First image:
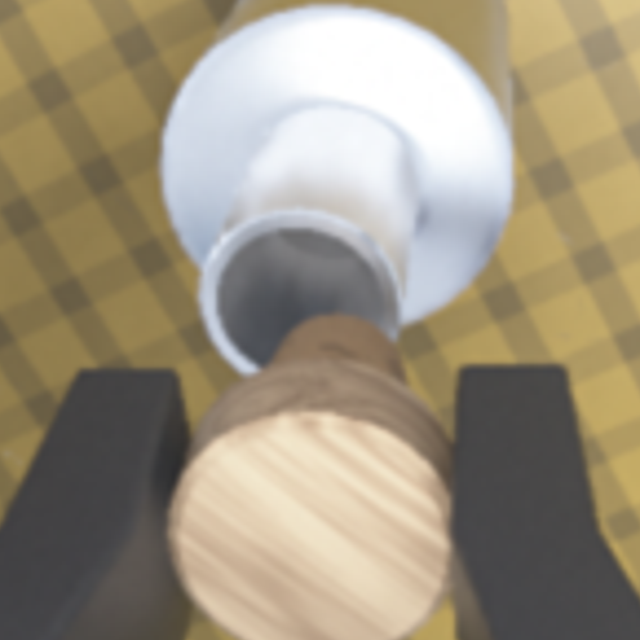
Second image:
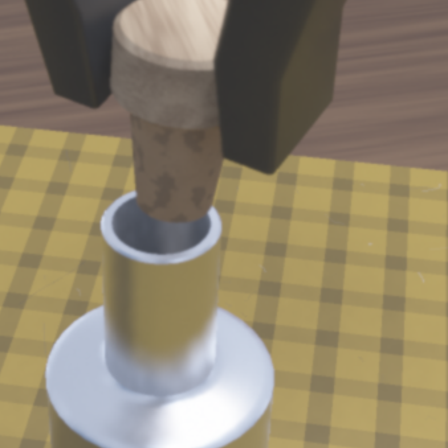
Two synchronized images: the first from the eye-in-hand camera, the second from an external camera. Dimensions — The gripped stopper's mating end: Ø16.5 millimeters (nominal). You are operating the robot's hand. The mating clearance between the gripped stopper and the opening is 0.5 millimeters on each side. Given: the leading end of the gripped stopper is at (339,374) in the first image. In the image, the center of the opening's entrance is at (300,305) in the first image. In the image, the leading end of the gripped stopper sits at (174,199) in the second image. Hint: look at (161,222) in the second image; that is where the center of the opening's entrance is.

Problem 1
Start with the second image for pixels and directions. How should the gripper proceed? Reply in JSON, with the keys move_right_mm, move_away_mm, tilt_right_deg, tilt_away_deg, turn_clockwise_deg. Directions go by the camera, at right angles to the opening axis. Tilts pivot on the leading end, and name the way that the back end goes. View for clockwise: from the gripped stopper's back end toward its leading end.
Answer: {"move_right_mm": -2.2, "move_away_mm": 5.2, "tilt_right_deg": -3, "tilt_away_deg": -2, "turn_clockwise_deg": 0}
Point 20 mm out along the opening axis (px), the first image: (274,400)
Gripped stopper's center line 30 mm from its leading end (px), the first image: (315,530)
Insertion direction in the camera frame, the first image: [-0.02, -0.39, 0.92]
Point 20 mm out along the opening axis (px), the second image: (162,128)
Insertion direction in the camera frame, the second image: [0.00, 0.76, 0.65]
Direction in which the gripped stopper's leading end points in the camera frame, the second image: [-0.06, 0.78, 0.62]
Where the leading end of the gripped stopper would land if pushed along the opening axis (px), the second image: (173,241)
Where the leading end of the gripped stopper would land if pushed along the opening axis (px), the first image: (347,332)
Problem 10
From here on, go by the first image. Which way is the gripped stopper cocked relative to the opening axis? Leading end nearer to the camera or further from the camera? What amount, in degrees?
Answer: Further, 3.6°
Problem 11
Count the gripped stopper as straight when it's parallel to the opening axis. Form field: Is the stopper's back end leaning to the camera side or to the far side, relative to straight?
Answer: The back end leans 3.6° to the camera side.
